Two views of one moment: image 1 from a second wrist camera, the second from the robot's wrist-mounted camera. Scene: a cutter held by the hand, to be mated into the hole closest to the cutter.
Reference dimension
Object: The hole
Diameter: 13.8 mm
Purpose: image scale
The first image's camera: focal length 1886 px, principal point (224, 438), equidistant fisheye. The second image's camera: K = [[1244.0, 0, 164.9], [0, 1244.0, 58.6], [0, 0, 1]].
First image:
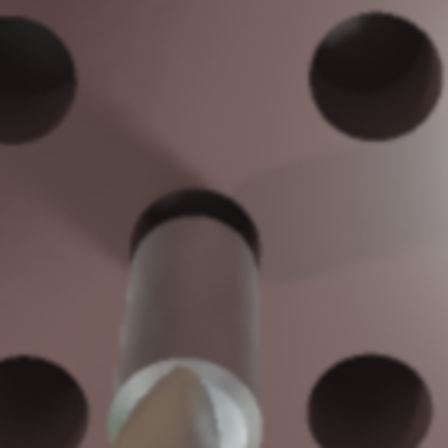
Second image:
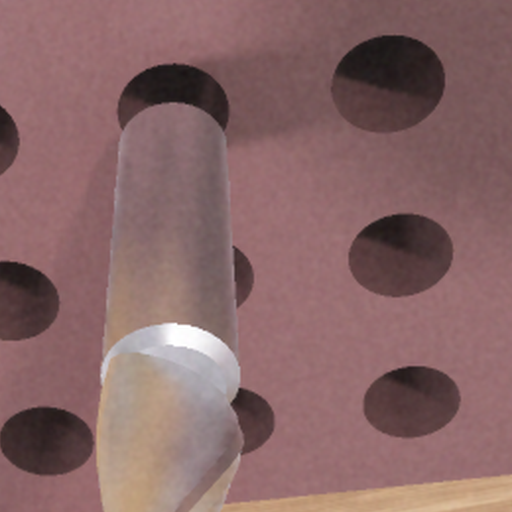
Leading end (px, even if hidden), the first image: (193, 272)
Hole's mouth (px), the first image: (195, 250)
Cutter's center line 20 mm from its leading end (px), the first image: (189, 344)
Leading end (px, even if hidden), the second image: (173, 143)
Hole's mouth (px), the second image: (173, 112)
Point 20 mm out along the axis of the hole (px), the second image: (173, 208)
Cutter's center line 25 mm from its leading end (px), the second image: (171, 279)
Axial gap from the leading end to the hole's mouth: 0.007 m
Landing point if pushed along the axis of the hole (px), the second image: (172, 112)
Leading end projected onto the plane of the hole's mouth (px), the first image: (195, 250)

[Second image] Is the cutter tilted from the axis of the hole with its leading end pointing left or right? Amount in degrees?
0 degrees

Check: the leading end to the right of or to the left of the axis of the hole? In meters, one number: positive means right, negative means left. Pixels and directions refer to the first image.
0.000
